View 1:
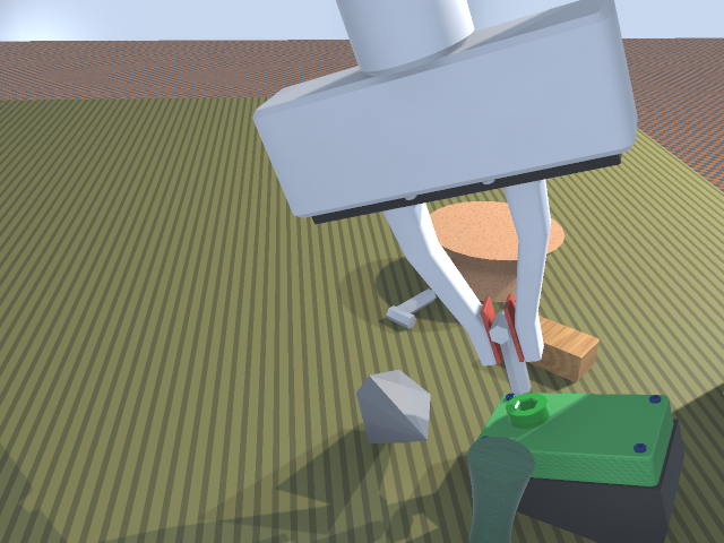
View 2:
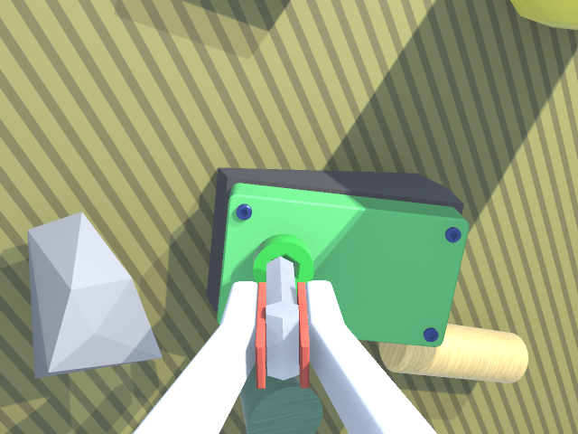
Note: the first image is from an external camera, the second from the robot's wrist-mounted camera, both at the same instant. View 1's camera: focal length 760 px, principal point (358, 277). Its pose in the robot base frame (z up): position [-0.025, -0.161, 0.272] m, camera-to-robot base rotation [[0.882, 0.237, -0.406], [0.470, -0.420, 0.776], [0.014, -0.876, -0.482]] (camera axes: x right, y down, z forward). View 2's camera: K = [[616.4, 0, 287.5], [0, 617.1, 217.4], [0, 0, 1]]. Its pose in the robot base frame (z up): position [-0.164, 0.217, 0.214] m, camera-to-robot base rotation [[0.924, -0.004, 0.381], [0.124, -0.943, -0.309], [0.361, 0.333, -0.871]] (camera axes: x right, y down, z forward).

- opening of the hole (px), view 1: (526, 404)
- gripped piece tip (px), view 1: (522, 390)
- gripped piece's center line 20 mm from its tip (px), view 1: (513, 354)
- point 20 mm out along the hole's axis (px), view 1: (517, 368)
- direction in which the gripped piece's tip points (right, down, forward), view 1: [0.28, 0.90, 0.32]
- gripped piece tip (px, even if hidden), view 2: (280, 269)
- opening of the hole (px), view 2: (283, 270)
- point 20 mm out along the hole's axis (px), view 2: (285, 296)
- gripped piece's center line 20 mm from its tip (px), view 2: (281, 296)
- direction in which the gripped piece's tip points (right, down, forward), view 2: [-0.03, -0.32, 0.95]
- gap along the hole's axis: 6.1 mm
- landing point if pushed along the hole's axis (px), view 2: (279, 262)
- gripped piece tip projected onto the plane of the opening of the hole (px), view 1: (524, 401)
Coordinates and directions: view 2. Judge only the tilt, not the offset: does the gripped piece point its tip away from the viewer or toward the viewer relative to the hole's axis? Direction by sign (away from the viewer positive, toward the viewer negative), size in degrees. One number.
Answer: 0.0
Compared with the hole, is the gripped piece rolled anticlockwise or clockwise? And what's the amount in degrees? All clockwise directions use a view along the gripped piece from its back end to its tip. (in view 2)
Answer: 7.5° anticlockwise
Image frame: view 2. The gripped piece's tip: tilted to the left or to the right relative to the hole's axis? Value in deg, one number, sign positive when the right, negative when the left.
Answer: 0.0
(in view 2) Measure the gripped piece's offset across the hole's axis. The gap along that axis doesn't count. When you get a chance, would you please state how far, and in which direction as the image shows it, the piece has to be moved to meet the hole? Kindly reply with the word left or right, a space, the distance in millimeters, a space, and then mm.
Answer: right 1.2 mm
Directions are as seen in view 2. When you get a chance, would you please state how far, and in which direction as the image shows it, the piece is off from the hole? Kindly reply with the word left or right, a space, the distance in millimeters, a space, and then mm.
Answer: left 1.2 mm
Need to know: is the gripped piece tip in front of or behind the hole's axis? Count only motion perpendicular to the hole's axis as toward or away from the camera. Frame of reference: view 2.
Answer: in front
